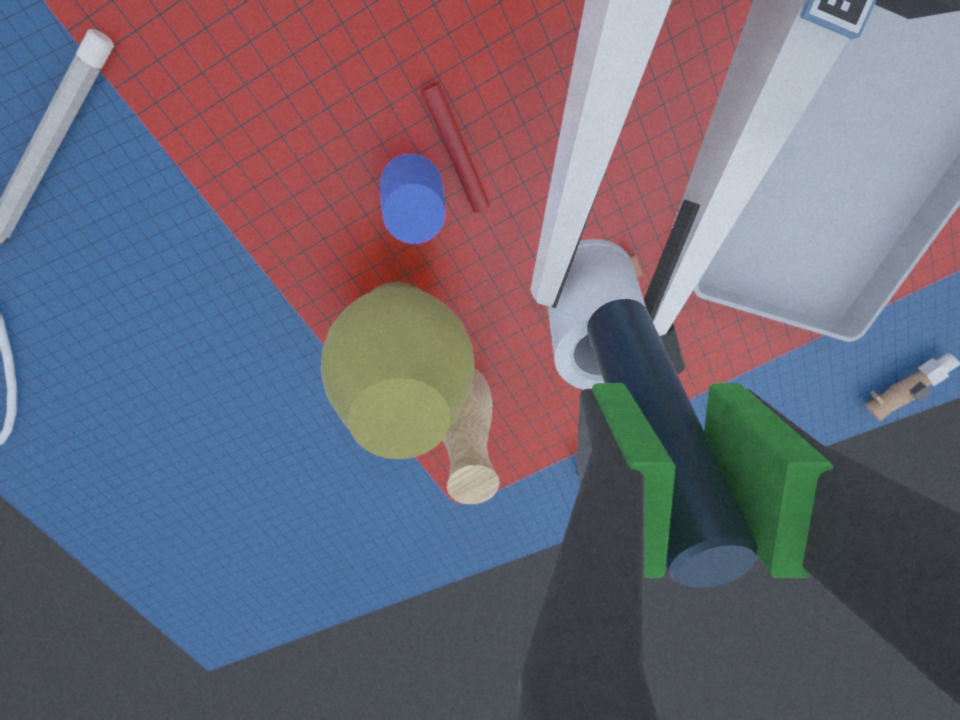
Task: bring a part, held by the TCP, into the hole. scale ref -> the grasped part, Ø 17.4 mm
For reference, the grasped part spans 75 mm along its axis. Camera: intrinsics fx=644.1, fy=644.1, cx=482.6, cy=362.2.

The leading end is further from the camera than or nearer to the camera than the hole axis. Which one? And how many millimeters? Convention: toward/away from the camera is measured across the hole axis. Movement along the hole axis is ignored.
Nearer, 14 mm

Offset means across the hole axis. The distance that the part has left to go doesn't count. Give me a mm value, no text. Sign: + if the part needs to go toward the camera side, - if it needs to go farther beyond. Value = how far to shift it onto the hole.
-14

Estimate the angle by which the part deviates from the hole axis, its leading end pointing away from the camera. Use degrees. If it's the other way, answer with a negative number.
-2

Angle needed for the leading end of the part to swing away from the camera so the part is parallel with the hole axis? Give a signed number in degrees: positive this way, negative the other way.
2

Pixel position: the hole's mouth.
(605, 355)

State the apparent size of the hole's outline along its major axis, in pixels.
64 px

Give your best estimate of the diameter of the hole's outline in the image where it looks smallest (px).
46 px

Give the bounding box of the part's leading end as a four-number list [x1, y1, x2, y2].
[589, 299, 643, 342]

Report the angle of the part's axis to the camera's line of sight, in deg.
42°

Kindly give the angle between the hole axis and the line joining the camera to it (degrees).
43°

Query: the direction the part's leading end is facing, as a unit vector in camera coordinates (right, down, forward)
[-0.10, -0.67, 0.73]

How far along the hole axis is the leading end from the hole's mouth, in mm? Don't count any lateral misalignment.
3 mm

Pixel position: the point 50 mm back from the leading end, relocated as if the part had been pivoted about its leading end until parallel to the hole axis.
(651, 464)

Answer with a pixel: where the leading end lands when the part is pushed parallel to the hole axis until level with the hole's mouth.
(615, 315)
